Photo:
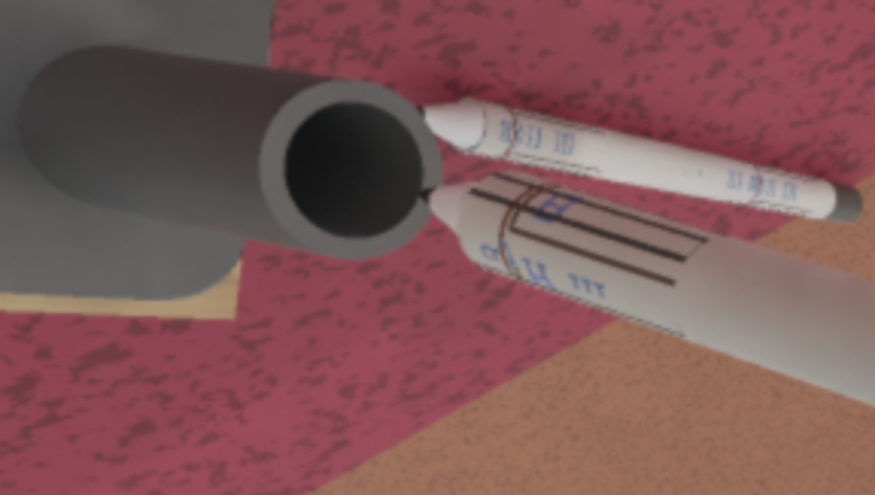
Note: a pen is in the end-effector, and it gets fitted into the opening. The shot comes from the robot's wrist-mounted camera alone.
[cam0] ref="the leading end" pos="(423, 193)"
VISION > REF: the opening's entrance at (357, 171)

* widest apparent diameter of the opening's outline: 141 px
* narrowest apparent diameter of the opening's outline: 135 px
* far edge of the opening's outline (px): (422, 183)
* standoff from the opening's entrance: 20 mm
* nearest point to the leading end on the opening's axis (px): (479, 192)
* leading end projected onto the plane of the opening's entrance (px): (298, 171)

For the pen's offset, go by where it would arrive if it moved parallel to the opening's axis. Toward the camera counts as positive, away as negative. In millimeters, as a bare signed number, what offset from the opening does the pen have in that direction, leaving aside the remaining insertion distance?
6

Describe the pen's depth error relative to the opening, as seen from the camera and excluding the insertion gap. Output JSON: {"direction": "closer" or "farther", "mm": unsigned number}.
{"direction": "closer", "mm": 6}

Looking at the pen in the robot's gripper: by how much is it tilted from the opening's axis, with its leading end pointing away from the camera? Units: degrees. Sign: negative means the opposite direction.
+0.9

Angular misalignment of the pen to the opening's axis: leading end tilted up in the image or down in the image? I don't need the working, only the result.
up

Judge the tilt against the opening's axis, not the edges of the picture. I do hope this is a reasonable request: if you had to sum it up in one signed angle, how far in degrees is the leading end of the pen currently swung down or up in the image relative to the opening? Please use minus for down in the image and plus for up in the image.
+5.7°
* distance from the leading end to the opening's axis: 7 mm
